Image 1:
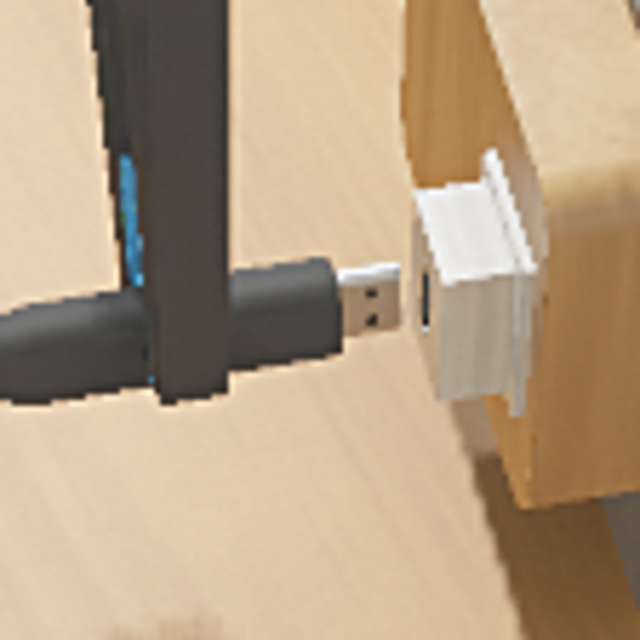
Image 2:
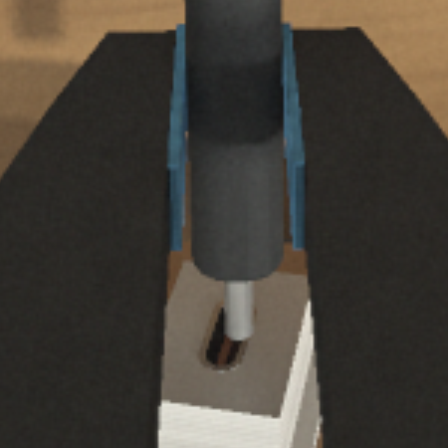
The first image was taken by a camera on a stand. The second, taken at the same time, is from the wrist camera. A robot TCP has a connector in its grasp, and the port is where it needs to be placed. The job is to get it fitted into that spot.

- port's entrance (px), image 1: (425, 298)
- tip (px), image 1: (399, 295)
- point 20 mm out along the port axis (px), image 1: (242, 328)
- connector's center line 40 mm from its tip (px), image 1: (31, 355)
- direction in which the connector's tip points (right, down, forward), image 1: [0.98, -0.17, 0.08]
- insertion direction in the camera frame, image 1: [0.98, -0.17, 0.08]
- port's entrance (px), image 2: (228, 333)
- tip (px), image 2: (238, 311)
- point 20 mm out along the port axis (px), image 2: (224, 144)
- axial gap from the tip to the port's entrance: 2.6 mm
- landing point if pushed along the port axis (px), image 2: (239, 334)
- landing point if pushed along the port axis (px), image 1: (423, 291)
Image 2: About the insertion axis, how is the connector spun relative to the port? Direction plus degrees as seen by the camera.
CCW 12.5°
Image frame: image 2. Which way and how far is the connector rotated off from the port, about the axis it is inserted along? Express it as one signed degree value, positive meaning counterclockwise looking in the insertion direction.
+12.5°
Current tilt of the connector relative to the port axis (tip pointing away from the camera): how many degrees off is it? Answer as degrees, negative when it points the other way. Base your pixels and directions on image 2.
0.0
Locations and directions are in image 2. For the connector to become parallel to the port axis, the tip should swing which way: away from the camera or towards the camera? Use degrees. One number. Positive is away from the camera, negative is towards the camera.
0.0
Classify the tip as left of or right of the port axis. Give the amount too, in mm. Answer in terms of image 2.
right, 1.0 mm
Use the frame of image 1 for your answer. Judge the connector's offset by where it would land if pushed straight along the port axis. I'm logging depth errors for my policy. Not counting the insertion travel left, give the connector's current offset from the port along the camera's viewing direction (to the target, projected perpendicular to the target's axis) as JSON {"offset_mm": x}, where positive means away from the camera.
{"offset_mm": 0.7}
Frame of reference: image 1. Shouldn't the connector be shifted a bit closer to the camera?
Yes
